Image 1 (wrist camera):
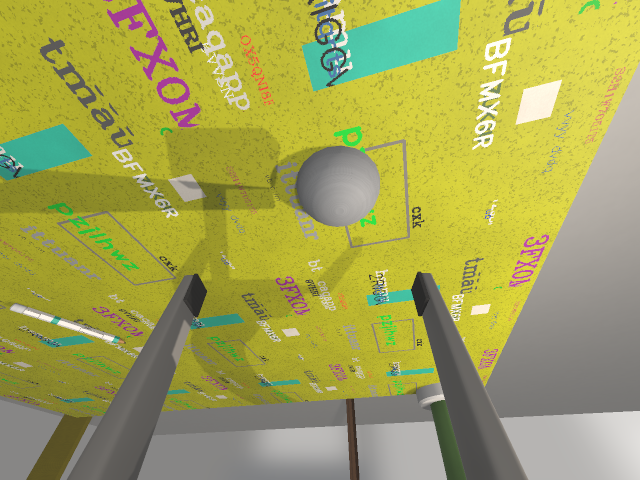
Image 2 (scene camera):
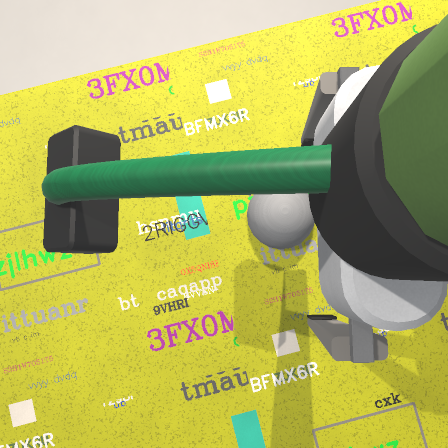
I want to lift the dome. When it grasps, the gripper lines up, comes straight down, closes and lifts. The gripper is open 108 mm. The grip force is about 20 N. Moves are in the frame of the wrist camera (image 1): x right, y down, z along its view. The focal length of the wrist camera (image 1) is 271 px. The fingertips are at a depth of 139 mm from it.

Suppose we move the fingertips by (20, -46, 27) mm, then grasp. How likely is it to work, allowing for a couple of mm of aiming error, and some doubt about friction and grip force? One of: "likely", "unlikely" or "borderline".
borderline
